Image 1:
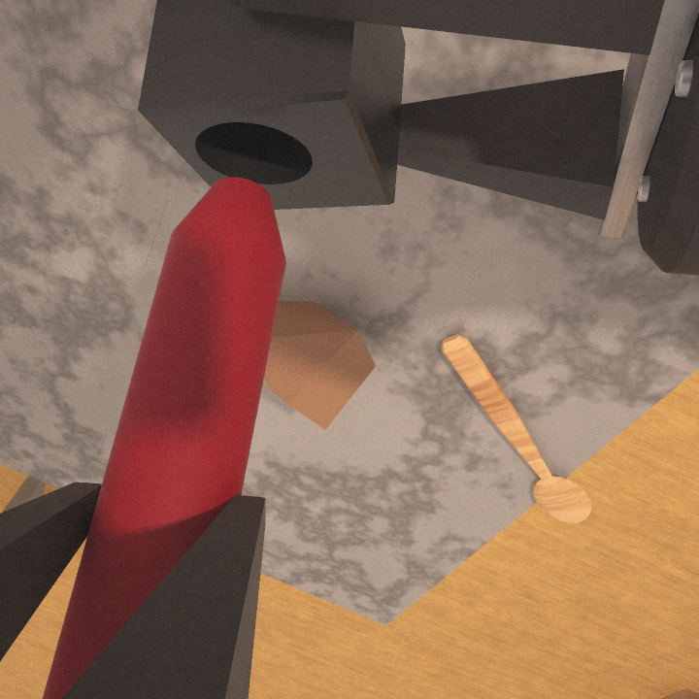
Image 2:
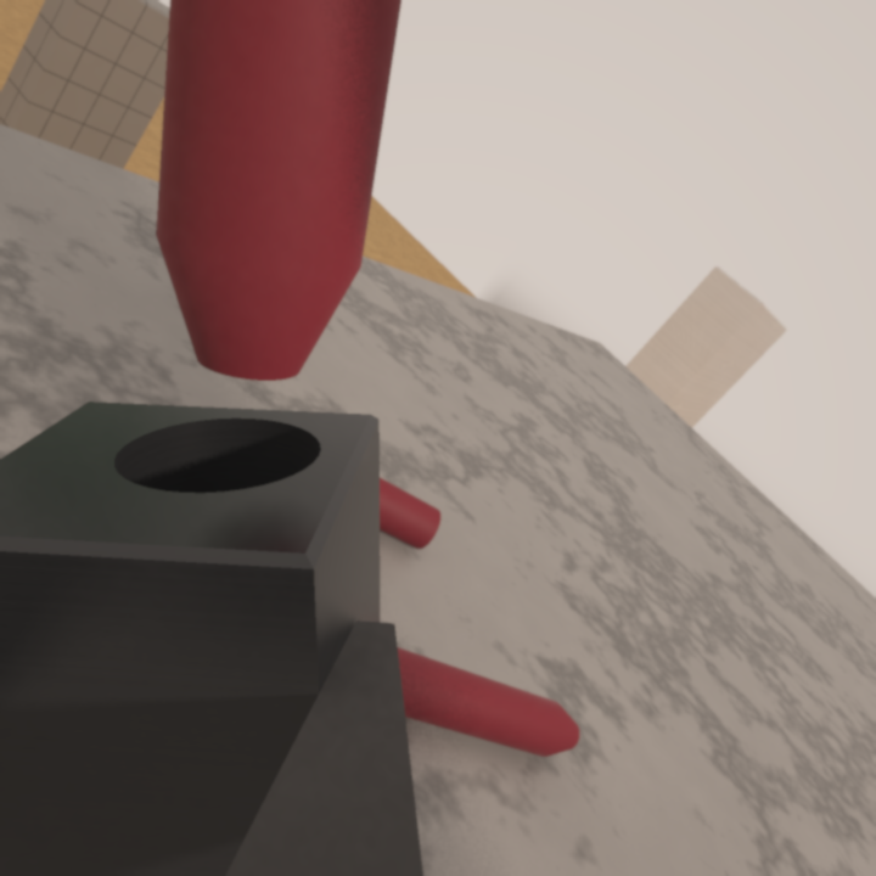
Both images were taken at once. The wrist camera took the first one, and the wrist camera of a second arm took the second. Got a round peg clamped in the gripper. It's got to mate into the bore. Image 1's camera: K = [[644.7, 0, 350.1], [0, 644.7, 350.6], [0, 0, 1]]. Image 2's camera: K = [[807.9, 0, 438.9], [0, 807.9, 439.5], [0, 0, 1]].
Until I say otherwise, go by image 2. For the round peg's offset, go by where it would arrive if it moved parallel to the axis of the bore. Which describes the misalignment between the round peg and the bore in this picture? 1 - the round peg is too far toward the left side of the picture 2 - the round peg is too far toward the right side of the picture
2
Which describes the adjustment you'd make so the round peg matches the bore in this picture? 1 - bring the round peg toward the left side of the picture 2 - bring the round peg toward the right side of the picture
1
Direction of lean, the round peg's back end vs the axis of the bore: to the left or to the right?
Right
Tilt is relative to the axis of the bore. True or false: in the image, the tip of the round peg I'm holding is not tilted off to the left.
False
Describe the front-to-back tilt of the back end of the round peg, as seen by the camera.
Leaning toward the camera
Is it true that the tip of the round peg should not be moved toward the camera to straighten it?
No
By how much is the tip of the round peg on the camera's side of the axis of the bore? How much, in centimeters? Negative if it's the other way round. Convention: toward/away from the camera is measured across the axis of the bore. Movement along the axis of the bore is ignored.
0.21
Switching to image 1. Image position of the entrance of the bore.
(254,156)
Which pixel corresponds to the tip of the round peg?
(242,195)
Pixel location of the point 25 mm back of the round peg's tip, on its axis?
(214,315)
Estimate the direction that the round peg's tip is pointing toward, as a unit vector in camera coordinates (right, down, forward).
[0.13, -0.92, 0.38]
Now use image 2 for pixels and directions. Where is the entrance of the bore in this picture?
(220,451)
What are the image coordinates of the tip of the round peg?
(249,363)
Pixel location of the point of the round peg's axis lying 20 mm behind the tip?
(269,174)
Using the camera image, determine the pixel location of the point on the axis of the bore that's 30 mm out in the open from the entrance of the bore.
(198,178)
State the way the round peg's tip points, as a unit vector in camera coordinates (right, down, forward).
[-0.19, 0.92, 0.35]
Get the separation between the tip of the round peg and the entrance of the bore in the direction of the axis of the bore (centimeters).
1.09
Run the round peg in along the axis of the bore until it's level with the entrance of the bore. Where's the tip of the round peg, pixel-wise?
(255,455)
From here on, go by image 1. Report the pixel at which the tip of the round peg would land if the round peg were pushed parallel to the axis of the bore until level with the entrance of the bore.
(249,143)
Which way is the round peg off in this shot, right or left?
It's off to the left.
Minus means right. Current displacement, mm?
1.3 mm
